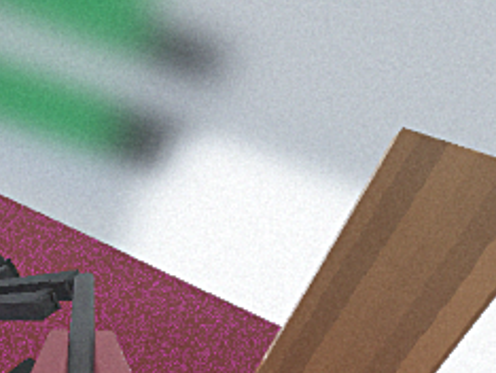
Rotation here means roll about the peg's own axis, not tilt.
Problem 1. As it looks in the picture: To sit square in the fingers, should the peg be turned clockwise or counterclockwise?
Clockwise

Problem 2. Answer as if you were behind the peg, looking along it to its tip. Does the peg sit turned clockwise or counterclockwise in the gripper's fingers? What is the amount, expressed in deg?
13 degrees counterclockwise
